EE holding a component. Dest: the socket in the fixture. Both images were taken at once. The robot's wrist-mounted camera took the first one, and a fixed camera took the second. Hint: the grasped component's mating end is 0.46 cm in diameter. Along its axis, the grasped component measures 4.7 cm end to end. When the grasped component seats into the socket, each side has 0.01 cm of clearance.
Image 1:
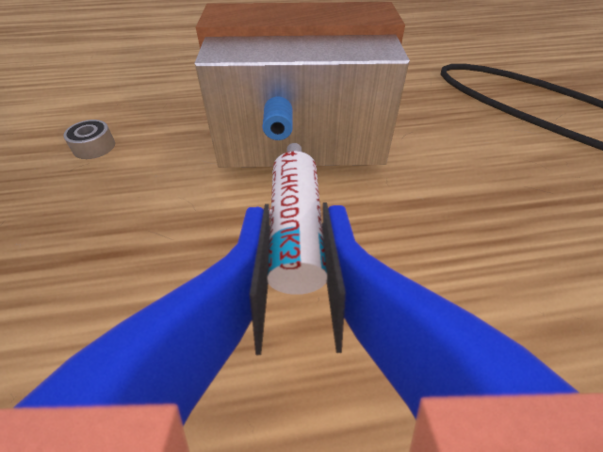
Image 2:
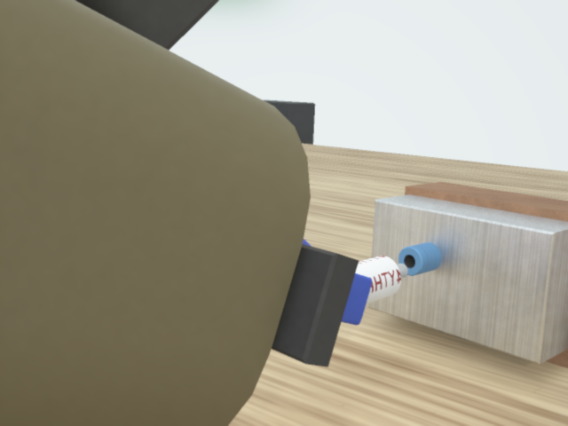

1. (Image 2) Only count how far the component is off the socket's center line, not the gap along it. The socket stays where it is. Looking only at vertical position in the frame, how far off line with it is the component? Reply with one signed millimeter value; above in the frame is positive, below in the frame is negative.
-2.2 mm
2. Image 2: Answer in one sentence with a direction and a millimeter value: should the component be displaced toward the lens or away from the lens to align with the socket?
It should be displaced 4.9 mm away from the lens.
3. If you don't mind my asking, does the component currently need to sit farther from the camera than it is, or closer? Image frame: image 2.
farther
